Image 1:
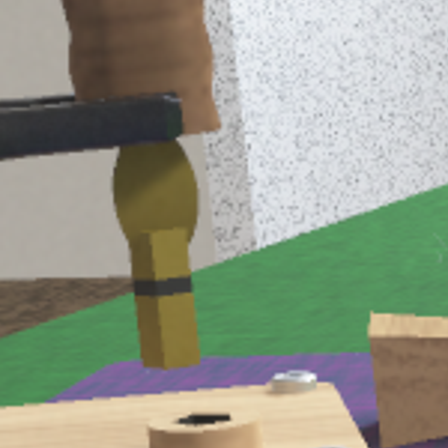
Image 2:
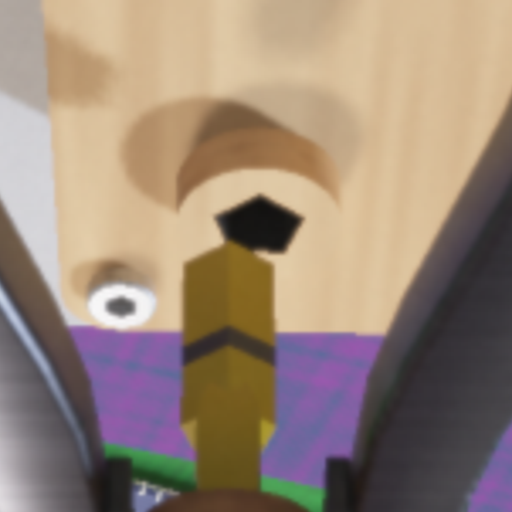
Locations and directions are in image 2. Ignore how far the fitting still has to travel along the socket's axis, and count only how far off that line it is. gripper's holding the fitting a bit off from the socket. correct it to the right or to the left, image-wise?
to the right
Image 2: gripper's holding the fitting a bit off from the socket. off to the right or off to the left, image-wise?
to the left
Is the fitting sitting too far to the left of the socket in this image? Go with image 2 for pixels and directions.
Yes
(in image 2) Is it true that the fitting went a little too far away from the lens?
No
